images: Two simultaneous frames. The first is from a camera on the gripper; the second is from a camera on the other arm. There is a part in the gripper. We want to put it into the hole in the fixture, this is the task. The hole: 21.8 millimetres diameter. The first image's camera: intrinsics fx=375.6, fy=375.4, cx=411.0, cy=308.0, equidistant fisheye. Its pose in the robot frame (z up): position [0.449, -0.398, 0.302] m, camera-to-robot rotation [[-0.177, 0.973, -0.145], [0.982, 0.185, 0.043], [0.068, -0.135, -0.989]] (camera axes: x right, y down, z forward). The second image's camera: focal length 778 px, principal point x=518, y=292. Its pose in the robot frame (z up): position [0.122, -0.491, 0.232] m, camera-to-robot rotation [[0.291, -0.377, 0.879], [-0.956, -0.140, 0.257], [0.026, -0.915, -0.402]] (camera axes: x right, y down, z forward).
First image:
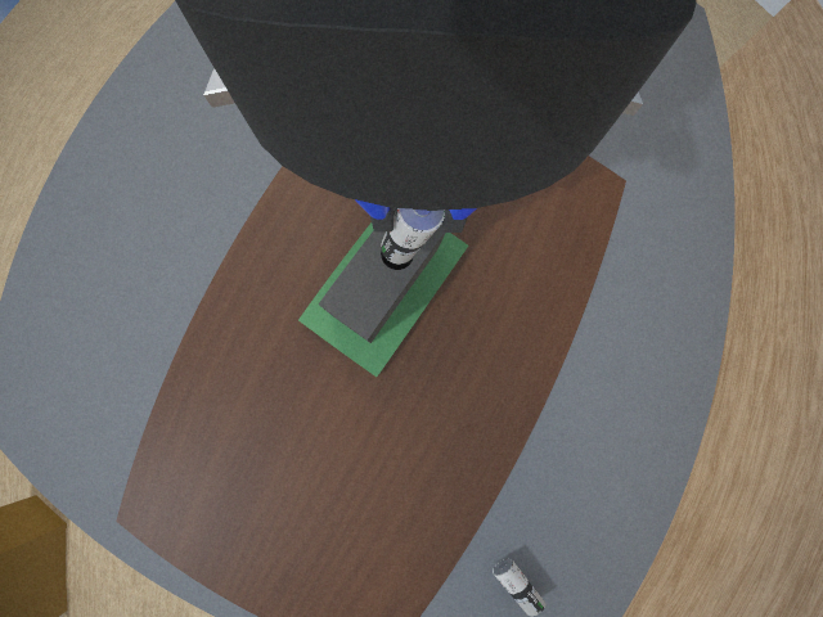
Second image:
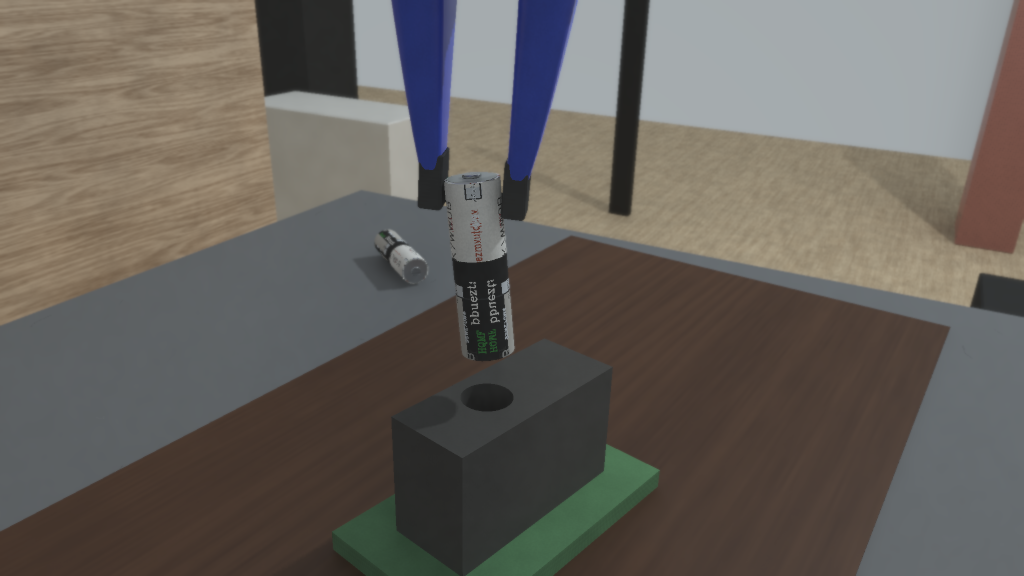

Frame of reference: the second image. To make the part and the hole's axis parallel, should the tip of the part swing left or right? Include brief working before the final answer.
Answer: Tip at x=488, y=350
50 mm back along its center line: x=476, y=229
If it were straight, that would be at x=489, y=232
The difference has a component of 12.9 px left
At about 2.67 px/mm, that's 12.9 / 2.67 = 4.8 mm
Its upper end leans asin(4.8 / 50) = 6° that way, so its tip points right
So: left
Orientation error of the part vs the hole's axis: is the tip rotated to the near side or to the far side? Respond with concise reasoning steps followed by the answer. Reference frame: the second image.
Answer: If it were straight, the part would be seen about 62° from end-on
It's seen about 66° from end-on
Its upper end leans 66 - 62 = 4° to the far side, so its tip points to the near side
So: near side
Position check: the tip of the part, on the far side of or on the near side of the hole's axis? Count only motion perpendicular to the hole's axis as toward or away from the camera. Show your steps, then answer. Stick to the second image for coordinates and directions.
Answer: The second image: tip at x=488, y=350, hole at x=487, y=397
The first image: tip at x=398, y=247, hole at x=397, y=253
Let g be the gap along the axis, d the offset away from the second image's camera, and s the offset to the right in the second image
s ≈ 0.3 mm
In the second image it looks 18.3 mm out along the axis: 0.85 g + 0.52 d = 18.3
In the first image it looks 4.2 mm out along the axis: 0.28 g - 0.93 d - 0.24 s = 4.2
Solving: g = 20.6 mm, d = 1.6 mm
So: far side
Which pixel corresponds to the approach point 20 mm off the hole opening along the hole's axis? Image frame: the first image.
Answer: x=398, y=244
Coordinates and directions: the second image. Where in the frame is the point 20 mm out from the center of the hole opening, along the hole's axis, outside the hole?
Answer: x=487, y=353
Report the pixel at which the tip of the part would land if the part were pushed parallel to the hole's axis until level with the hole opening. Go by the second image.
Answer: x=487, y=395
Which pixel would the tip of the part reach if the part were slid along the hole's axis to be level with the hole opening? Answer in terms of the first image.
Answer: x=397, y=256
